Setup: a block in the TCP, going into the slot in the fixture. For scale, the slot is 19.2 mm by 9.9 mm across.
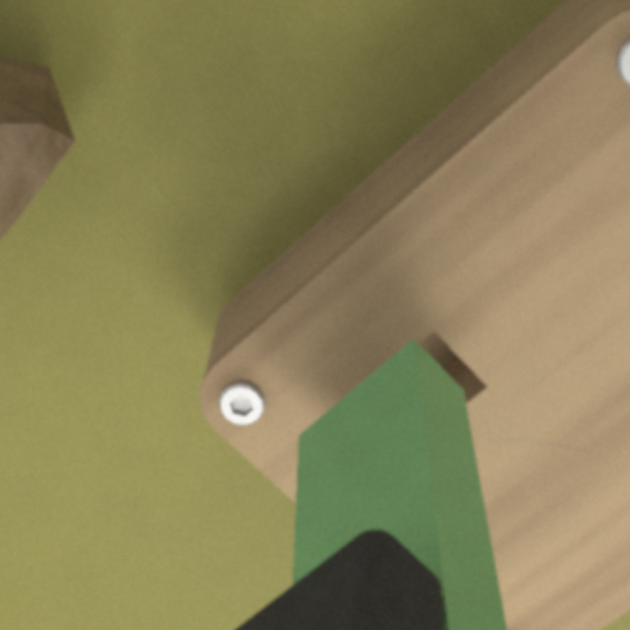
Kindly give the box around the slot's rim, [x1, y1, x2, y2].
[317, 331, 487, 478]

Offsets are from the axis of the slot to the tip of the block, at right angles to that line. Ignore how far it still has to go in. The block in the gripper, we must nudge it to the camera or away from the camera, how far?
Away from the camera, 3.1 mm.

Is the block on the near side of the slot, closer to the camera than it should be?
Yes

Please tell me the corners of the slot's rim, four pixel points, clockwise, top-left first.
(317, 427), (434, 331), (487, 386), (371, 478)

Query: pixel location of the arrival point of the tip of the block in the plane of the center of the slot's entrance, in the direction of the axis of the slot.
(380, 384)

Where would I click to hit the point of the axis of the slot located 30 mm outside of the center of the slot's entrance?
(405, 539)

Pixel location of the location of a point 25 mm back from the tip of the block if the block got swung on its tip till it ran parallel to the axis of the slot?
(380, 525)

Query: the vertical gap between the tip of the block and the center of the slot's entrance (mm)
7.1 mm

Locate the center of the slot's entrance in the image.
(401, 407)

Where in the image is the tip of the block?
(380, 412)

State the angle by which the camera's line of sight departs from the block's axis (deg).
27°

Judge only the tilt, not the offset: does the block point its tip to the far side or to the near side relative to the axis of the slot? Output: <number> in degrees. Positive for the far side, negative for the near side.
0
